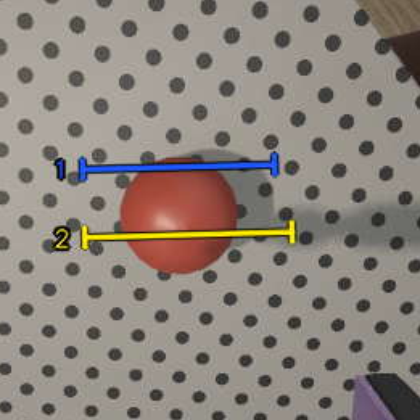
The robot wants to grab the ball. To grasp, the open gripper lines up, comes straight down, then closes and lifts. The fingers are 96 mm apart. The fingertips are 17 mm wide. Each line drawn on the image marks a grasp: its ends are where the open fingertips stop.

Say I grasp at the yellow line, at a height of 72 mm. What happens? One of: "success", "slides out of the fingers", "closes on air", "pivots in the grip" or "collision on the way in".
closes on air
